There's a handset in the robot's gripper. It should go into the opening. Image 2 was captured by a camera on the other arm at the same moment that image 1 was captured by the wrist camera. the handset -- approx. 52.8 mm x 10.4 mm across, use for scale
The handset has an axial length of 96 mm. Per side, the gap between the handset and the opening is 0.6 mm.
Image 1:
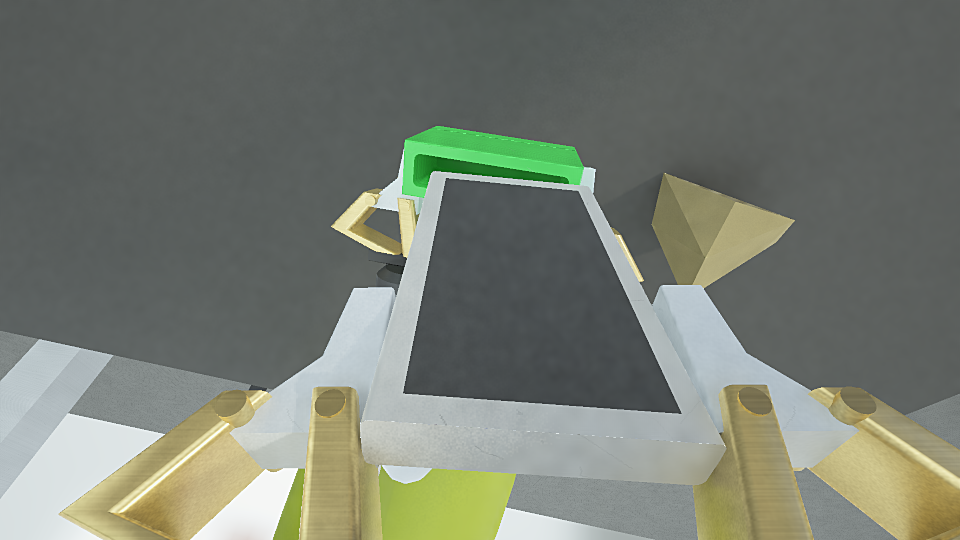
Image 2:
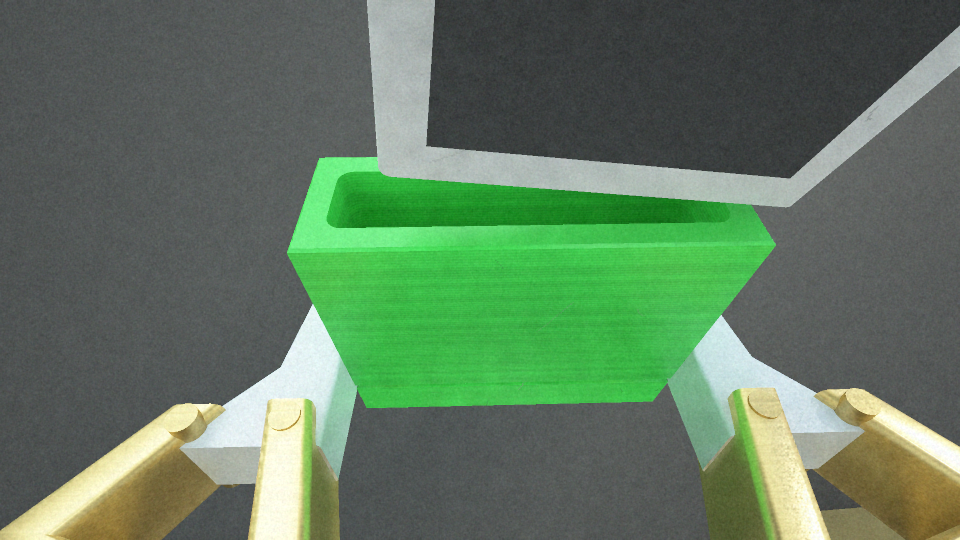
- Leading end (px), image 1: [509, 193]
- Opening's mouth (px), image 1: [489, 181]
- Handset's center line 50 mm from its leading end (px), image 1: [520, 277]
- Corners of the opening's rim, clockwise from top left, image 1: [414, 152], [570, 177], [563, 210], [412, 185]
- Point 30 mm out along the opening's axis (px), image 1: [477, 204]
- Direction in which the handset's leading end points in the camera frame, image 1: [0.01, -0.55, 0.84]
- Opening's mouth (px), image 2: [527, 195]
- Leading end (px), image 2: [594, 161]
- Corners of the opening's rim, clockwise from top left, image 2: [339, 171], [704, 167], [735, 222], [323, 228]
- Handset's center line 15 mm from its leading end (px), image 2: [653, 49]
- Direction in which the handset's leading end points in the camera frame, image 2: [-0.15, 0.51, 0.85]
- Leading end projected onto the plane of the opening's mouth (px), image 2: [584, 200]
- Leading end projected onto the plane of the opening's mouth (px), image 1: [510, 188]
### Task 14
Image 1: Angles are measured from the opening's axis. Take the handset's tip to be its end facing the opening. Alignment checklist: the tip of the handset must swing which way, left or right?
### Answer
right
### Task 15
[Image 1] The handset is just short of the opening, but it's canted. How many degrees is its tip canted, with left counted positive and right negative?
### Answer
+7.1°
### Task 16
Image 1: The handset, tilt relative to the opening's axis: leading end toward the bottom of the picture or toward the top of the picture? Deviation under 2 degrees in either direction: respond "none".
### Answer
Up
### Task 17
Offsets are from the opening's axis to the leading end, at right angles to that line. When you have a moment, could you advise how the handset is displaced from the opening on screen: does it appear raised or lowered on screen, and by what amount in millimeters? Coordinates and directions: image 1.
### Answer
Lowered, 2.2 mm
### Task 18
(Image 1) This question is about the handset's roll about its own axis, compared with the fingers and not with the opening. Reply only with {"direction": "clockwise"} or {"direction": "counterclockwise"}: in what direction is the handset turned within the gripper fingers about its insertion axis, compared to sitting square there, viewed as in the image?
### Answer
{"direction": "clockwise"}
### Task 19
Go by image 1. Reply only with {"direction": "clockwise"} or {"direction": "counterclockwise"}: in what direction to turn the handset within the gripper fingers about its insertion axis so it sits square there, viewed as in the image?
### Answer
{"direction": "counterclockwise"}
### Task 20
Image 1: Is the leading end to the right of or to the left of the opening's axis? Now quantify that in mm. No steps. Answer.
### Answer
Right, 7.6 mm
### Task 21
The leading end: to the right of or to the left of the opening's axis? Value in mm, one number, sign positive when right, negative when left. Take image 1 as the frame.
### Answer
7.6
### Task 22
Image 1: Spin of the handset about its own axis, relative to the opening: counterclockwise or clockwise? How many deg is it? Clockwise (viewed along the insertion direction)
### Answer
Counterclockwise, 1.3 degrees
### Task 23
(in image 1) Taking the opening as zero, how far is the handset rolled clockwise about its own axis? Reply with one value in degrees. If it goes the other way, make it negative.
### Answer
-1.3
